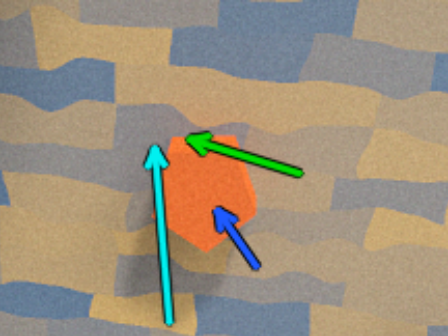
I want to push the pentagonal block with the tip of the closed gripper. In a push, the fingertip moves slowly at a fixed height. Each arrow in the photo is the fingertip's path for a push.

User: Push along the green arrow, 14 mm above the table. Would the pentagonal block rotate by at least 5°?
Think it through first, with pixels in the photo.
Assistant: The push goes from [299, 173] to [190, 139].
In the photo, it goes mostly left.
The center of mass is at [204, 189].
The push's line passes above the center of mass.
Pushing left, above the center of mass, turns it counterclockwise.
Answer: Yes.
